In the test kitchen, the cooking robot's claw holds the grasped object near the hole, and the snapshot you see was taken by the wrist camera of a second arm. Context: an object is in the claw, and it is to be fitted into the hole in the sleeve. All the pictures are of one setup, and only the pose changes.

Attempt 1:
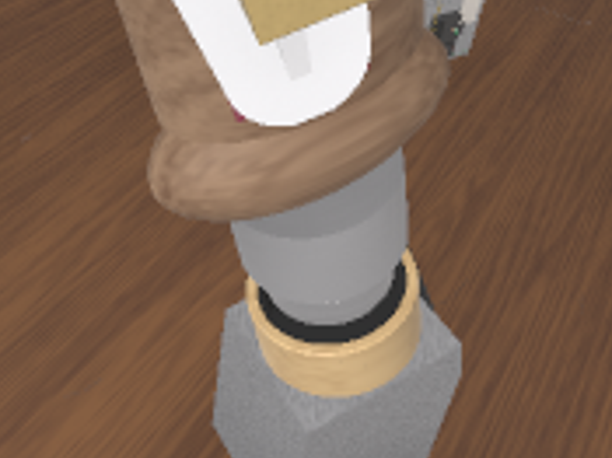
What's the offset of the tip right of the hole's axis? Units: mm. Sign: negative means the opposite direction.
0.0

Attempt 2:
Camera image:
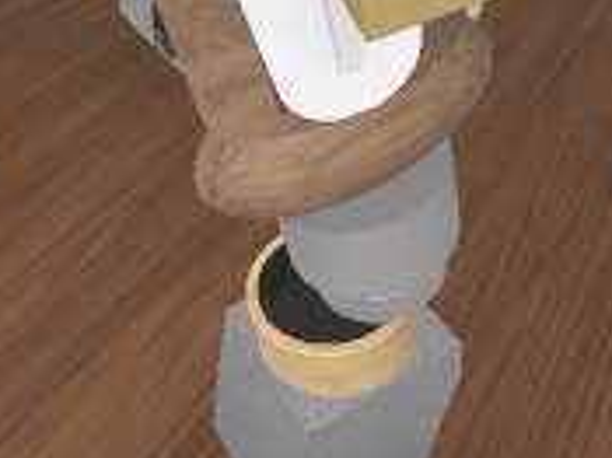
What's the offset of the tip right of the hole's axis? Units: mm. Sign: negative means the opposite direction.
+10.7
